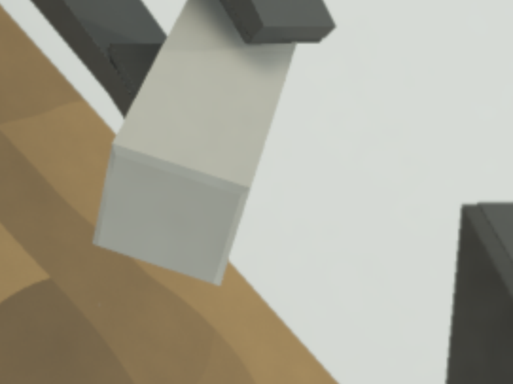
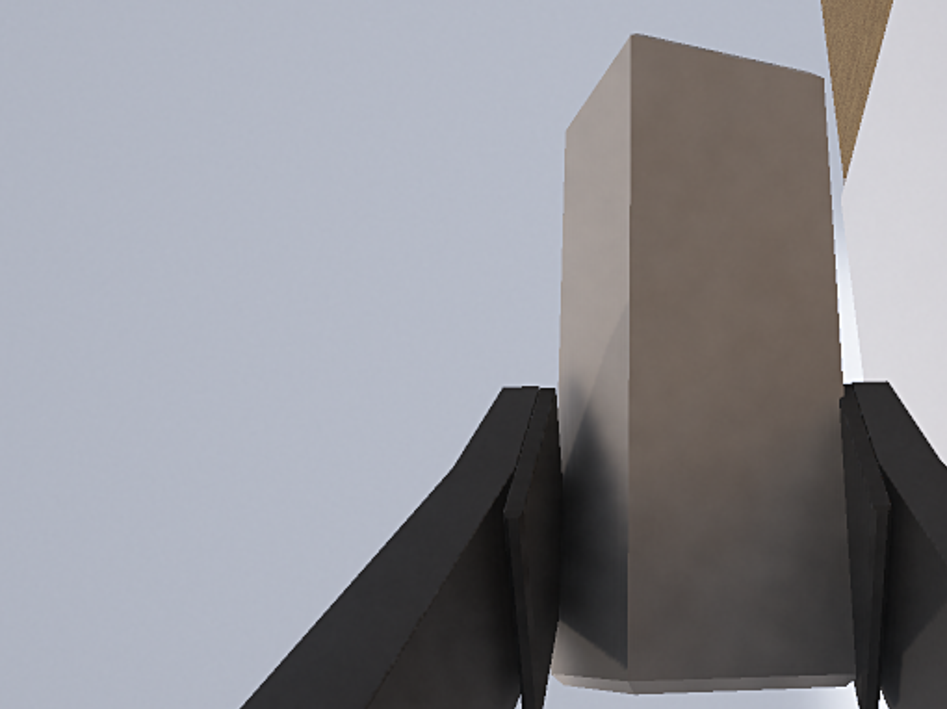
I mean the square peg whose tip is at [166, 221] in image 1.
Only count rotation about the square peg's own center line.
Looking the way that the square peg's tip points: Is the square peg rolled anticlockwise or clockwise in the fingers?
Clockwise
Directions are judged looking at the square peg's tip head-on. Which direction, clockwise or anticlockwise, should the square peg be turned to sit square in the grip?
Clockwise
